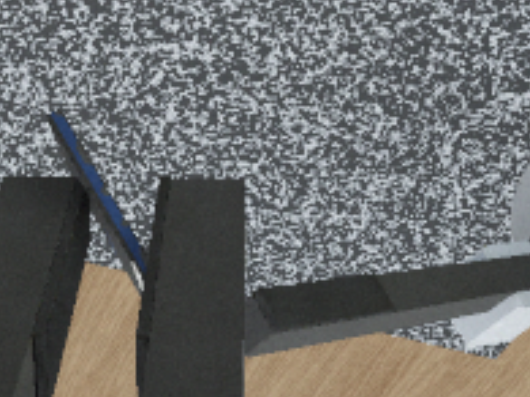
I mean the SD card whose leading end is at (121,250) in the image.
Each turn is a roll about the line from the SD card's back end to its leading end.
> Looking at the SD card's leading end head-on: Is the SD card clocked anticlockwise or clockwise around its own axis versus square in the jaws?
clockwise
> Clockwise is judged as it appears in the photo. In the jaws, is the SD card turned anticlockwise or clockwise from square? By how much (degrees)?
32 deg anticlockwise
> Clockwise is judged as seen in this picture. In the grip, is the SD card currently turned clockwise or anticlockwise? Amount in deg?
32 deg anticlockwise
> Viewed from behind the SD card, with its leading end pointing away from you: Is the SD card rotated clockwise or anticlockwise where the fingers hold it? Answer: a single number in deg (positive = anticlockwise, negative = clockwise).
+32
